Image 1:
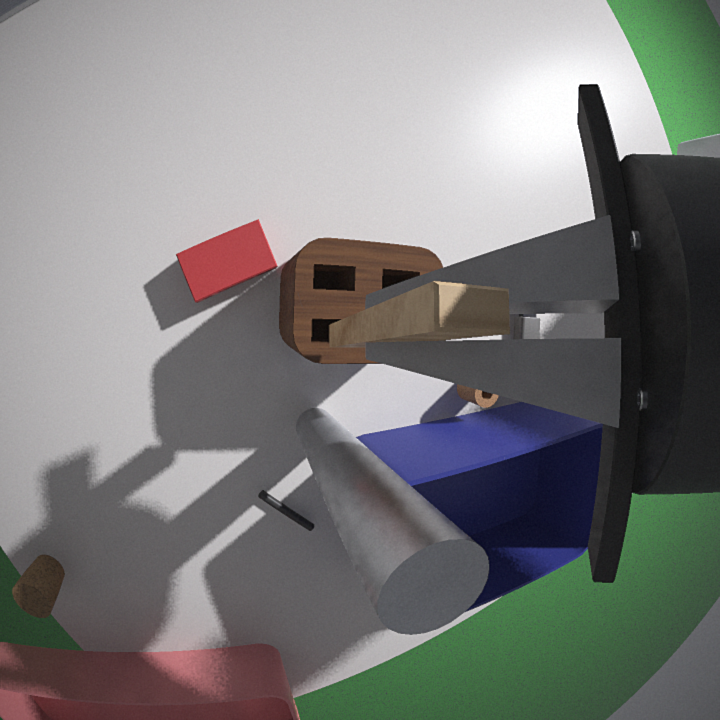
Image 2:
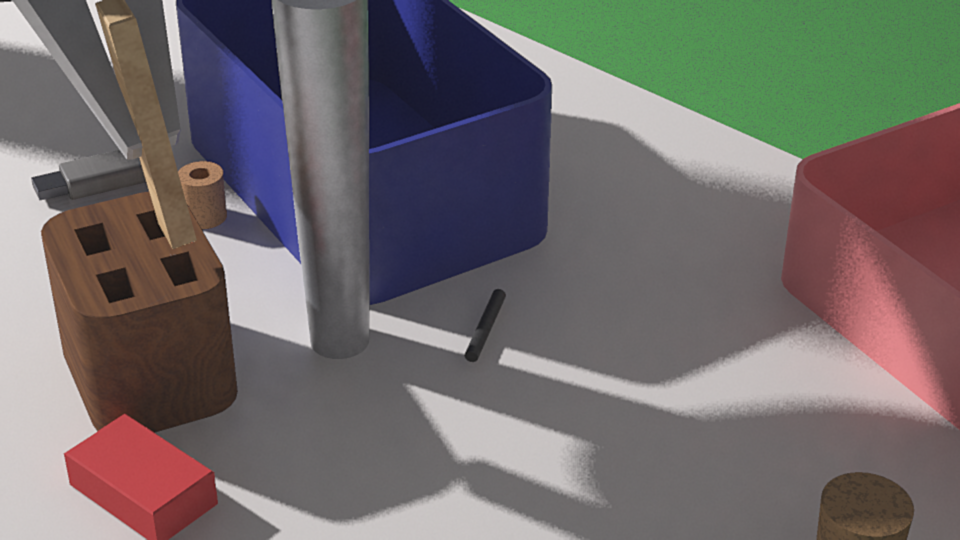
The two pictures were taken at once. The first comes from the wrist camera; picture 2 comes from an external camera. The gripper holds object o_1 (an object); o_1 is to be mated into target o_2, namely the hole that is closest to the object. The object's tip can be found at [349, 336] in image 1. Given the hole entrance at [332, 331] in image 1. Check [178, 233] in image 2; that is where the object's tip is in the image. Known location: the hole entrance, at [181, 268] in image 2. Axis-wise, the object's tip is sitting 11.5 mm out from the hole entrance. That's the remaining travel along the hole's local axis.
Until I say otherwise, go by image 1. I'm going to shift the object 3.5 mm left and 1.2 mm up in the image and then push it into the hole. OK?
No. Swing the object's tail end 7.4° down in the image, pivoting on its leading end. Then make that move, and guide it straight in.
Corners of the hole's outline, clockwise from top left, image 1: [311, 318], [353, 319], [352, 344], [311, 344]
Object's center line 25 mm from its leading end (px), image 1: [369, 331]
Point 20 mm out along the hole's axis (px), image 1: [346, 335]
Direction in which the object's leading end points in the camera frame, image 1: [-0.27, 0.00, 0.96]
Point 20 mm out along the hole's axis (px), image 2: [175, 217]
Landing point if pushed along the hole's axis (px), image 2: [181, 262]
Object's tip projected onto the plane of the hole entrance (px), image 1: [341, 334]
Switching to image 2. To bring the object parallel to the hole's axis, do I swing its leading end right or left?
Left
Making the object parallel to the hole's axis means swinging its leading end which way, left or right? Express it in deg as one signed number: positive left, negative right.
6.7
